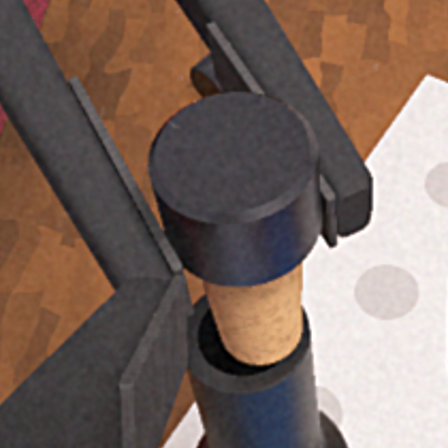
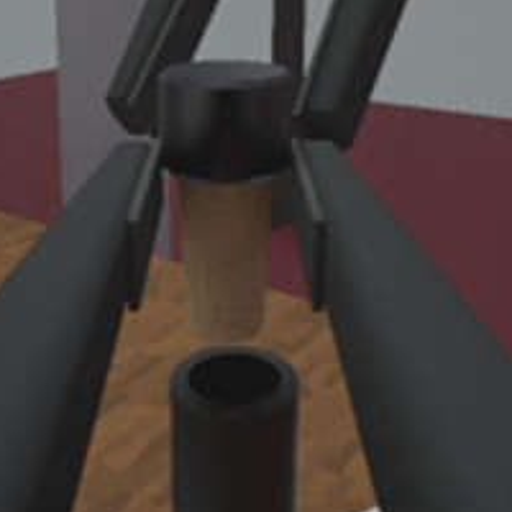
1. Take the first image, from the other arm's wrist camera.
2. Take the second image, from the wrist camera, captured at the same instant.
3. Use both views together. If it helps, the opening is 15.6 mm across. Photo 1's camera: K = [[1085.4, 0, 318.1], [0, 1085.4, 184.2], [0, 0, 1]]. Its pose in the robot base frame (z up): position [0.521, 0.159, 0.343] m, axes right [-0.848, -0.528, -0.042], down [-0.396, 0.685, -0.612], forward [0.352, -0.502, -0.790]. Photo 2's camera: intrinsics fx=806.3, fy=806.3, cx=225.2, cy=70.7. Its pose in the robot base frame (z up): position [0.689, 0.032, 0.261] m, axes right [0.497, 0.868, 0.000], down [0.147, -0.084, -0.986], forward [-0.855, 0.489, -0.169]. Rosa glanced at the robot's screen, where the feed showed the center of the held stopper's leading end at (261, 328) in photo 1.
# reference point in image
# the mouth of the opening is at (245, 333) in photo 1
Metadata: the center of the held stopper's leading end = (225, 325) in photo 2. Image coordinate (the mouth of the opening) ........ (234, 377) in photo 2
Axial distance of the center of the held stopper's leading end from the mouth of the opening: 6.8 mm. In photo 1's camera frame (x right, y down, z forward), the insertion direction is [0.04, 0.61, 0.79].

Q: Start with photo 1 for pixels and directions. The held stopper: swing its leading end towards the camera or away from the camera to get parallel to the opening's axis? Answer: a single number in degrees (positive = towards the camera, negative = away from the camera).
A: 0

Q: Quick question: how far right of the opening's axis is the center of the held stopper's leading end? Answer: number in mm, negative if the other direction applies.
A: 2.7

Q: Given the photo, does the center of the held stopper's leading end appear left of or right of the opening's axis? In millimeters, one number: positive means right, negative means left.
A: 2.7

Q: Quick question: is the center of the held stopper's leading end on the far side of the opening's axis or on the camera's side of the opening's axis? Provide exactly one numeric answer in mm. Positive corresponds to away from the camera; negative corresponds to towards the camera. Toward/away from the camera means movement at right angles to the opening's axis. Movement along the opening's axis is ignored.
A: -3.7
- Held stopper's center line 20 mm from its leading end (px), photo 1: (249, 256)
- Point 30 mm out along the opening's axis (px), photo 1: (224, 225)
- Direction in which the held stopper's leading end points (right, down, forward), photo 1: [0.04, 0.61, 0.79]
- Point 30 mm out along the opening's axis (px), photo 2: (234, 201)
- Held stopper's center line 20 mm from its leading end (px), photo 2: (225, 211)
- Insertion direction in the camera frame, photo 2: [0.00, 0.99, 0.17]
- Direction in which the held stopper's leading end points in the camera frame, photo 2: [0.00, 0.99, 0.17]
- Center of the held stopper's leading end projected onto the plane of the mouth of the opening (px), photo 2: (225, 363)
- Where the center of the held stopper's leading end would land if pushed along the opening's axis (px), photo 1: (265, 350)

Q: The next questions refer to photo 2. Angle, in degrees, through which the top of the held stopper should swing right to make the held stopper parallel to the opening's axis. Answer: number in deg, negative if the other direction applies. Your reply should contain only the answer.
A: 0
